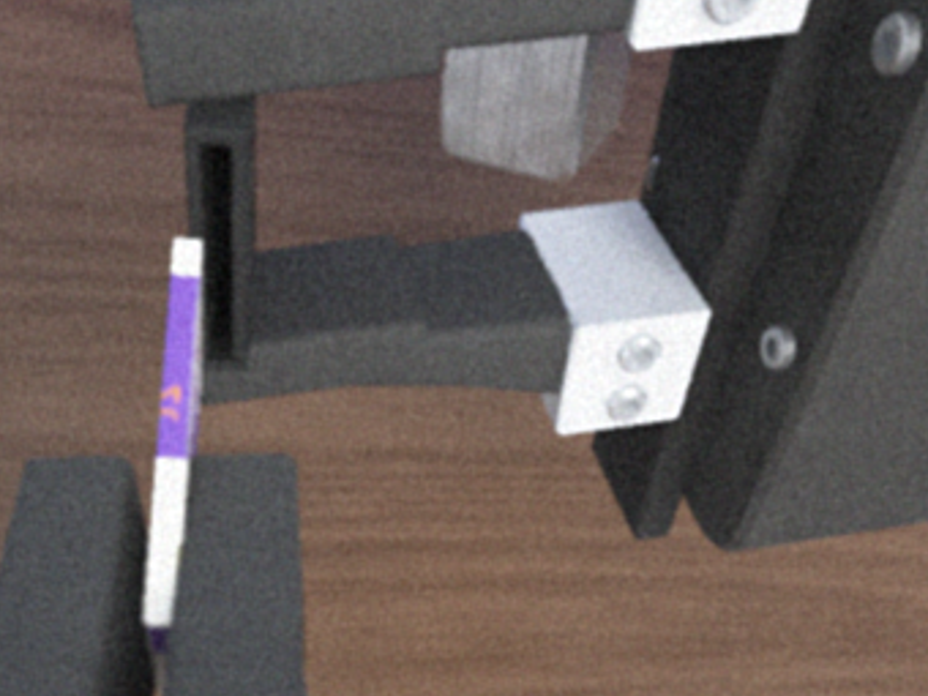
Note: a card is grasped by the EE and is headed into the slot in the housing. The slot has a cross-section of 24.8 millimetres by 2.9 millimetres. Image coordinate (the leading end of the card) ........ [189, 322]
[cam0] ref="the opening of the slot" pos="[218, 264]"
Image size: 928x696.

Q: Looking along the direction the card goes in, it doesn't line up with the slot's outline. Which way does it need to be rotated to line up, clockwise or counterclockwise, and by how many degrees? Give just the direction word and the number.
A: counterclockwise 3.7
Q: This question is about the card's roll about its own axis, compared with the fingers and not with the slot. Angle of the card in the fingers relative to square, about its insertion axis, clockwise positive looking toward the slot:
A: +7.6°
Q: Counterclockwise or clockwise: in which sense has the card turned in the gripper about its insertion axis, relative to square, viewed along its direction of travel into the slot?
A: Clockwise
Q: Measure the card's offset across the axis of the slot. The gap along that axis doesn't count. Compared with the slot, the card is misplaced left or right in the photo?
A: Left
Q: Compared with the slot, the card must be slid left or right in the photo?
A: Right
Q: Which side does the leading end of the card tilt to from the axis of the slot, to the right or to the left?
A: left
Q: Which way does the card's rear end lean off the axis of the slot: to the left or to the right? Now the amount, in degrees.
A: right, 2.3°
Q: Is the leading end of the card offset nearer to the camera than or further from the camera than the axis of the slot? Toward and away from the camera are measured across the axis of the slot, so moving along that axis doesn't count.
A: nearer
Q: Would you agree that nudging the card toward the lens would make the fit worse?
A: Yes
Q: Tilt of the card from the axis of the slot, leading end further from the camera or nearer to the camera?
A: nearer
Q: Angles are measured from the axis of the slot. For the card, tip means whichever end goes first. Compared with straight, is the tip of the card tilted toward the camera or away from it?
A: The tip is tilted 21.4° toward the camera.
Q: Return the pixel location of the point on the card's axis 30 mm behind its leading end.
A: [166, 640]
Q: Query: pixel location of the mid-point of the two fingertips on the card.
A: [175, 538]
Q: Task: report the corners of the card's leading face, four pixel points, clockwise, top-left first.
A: [174, 236], [201, 239], [200, 388], [179, 386]
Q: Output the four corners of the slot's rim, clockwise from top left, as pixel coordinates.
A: [200, 145], [231, 146], [233, 362], [208, 361]
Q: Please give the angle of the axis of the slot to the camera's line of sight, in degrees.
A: 33.0°
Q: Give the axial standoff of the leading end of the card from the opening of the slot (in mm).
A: 14.9 mm
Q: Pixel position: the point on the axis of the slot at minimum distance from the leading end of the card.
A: [209, 354]
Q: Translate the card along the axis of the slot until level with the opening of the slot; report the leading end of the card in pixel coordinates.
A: [200, 231]
